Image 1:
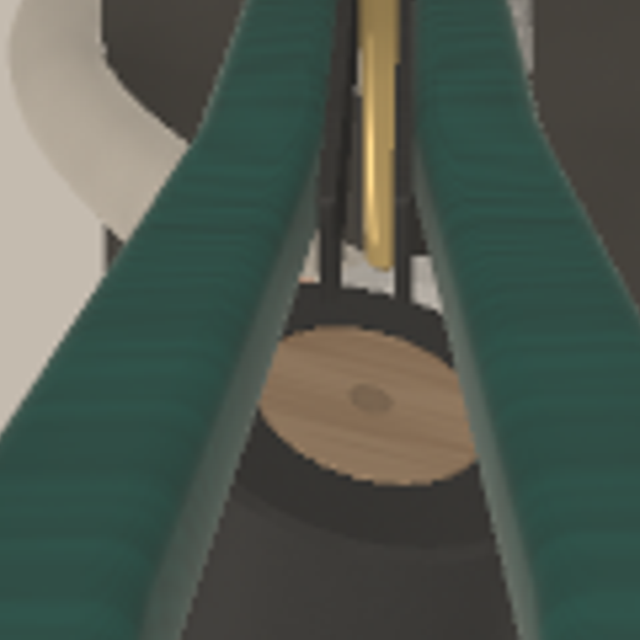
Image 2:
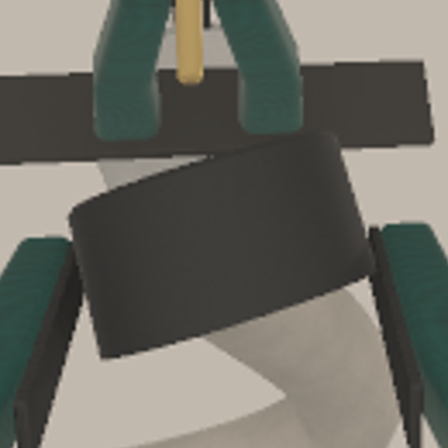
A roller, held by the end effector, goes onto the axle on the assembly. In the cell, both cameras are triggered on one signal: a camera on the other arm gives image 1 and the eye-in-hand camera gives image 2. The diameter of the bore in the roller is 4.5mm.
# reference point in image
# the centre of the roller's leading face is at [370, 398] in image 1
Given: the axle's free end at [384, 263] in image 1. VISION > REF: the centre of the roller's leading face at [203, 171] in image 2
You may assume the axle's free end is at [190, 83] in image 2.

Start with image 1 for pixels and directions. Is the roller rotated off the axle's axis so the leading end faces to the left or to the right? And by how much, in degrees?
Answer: right, 14°
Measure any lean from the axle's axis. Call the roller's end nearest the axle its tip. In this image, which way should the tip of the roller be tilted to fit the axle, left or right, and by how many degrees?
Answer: Left, 14 degrees
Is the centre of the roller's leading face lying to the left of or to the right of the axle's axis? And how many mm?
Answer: left, 2 mm
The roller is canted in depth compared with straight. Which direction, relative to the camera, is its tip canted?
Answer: Away from the camera
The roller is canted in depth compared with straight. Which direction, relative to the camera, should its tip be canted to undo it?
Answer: Toward the camera
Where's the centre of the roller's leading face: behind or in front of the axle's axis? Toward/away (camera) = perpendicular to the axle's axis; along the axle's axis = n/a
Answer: in front
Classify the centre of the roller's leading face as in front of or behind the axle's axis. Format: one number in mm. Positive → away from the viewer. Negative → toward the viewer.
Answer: -2
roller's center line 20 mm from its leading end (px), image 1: [326, 586]
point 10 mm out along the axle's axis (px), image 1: [386, 356]
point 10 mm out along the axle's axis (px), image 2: [191, 148]
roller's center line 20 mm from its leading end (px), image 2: [240, 307]
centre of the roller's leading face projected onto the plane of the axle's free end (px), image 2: [201, 85]
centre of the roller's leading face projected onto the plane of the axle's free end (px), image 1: [368, 274]
